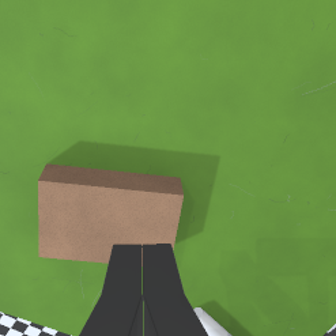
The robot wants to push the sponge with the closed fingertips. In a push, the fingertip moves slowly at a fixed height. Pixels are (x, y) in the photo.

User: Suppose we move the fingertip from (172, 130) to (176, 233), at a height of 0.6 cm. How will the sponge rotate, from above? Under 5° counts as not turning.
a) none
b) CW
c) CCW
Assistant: b
